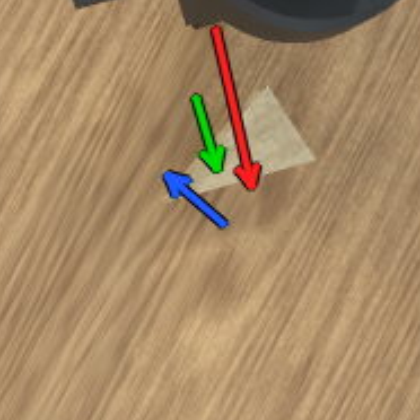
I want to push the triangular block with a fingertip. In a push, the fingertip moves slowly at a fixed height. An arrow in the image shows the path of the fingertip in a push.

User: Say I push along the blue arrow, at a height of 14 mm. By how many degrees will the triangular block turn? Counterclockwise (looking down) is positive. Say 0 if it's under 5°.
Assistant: -30
